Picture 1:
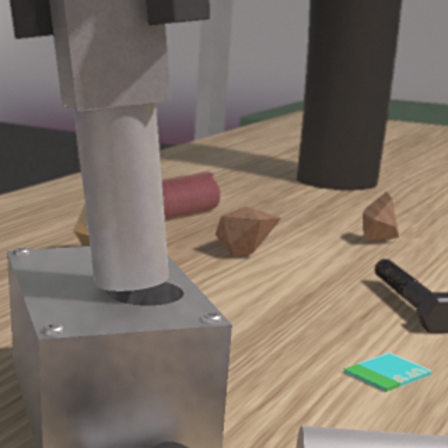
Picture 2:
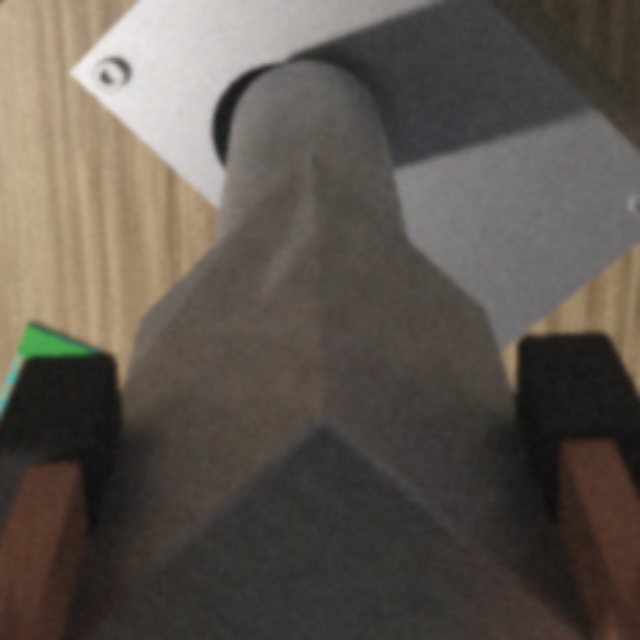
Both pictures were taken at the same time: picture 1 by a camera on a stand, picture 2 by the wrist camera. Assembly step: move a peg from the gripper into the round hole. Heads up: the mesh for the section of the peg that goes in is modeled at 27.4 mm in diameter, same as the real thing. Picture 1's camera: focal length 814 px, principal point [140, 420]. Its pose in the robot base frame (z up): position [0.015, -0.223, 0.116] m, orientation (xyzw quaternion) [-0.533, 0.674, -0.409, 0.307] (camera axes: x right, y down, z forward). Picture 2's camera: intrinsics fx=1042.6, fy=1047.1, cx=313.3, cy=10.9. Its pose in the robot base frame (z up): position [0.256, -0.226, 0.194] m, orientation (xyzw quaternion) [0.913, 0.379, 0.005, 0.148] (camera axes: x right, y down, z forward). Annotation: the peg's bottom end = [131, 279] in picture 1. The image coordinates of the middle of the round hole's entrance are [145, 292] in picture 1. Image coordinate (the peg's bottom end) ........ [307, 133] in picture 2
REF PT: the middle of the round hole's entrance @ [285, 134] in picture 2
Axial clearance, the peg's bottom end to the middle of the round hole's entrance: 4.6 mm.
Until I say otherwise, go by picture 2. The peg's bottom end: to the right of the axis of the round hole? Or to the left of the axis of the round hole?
right

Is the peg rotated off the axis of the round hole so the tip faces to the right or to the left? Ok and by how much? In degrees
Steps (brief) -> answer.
Tip at [307, 133]
50 mm back along its center line: [312, 269]
If it were straight, that would be at [267, 275]
The difference has a component of 41.1 px to the right
At about 7.38 px/mm, that's 41.1 / 7.38 = 5.6 mm
Its rear end leans asin(5.6 / 50) = 6° that way, so its tip points to the left
=> left, 6 degrees

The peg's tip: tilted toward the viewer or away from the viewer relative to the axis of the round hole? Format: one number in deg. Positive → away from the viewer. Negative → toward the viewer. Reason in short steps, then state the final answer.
Tip at [307, 133]
50 mm back along its center line: [312, 269]
If it were straight, that would be at [267, 275]
The difference has a component of 17.1 px toward the viewer
At about 6.55 px/mm, that's 17.1 / 6.55 = 2.6 mm
Its rear end leans asin(2.6 / 50) = 3° that way, so its tip points away from the viewer
=> 3

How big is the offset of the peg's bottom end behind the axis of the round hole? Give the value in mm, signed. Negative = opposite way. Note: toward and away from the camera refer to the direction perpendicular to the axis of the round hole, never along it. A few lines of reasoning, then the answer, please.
Picture 2: tip at [307, 133], round hole at [285, 134]
Picture 1: tip at [131, 279], round hole at [145, 292]
Let g be the gap along the axis, d the offset away from picture 2's camera, and s the offset to the right in picture 2
s ≈ 3.8 mm
In picture 2 it looks -1.4 mm out along the axis: 0.4 g + 0.91 d - 0.02 s = -1.4
In picture 1 it looks 4.5 mm out along the axis: 0.94 g + 0.23 d + 0.24 s = 4.5
Solving: g = 4.7 mm, d = -3.5 mm
=> -3.5
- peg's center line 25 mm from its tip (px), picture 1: [124, 210]
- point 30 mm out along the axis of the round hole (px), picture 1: [147, 210]
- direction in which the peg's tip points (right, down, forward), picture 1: [0.09, 0.90, 0.43]
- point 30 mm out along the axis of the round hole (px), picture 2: [261, 206]
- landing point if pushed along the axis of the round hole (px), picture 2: [310, 123]
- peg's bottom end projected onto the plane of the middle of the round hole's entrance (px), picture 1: [131, 291]
